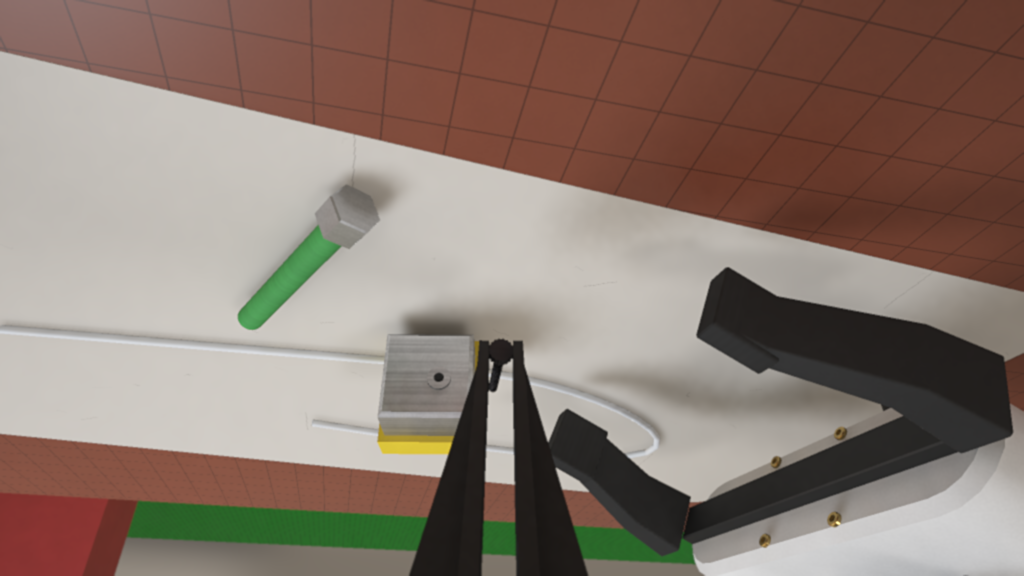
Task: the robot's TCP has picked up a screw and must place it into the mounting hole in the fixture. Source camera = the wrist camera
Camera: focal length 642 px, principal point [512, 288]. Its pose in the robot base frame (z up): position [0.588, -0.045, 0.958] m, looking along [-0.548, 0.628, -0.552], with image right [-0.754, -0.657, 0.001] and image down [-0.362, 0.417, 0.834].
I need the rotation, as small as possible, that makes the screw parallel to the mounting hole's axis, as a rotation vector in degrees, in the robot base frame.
[0, 0, 6]
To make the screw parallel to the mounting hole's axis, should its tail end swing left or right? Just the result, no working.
left
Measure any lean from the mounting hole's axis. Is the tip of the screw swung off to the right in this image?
No.
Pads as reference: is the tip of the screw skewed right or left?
left
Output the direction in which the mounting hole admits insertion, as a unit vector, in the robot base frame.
[-0.64, 0.77, 0.00]
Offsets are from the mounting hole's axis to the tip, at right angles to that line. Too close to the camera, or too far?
Too close.
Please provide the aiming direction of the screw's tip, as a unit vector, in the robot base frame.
[-0.56, 0.83, 0.00]
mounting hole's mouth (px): [438, 377]
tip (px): [492, 388]
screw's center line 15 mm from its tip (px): [497, 366]
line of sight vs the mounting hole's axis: 26°
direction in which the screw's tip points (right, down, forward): [-0.12, 0.55, 0.83]
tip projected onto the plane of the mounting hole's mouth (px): [493, 411]
